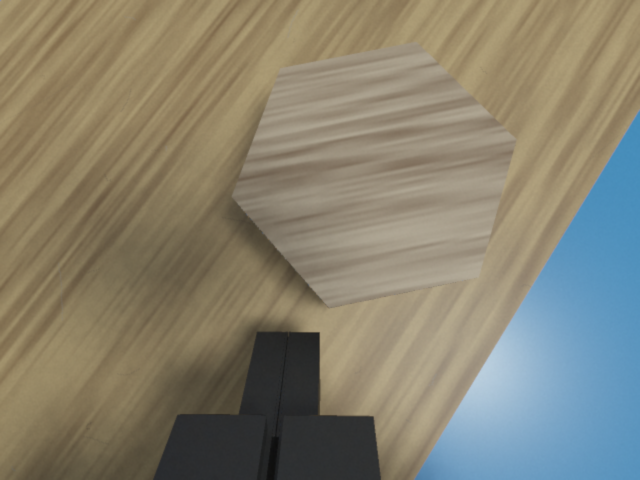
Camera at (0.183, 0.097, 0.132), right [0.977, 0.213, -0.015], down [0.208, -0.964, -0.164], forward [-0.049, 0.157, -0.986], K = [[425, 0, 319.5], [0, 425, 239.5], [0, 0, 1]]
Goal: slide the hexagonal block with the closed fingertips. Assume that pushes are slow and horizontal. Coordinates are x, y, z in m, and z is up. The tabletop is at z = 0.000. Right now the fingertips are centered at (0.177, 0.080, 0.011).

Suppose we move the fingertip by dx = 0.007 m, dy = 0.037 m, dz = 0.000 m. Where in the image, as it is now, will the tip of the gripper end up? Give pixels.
(341, 238)

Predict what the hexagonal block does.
It slides along with almost no turn.

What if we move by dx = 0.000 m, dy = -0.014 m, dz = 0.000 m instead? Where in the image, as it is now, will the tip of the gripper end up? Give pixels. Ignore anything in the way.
(278, 418)

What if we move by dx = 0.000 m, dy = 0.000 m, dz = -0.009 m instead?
(292, 360)
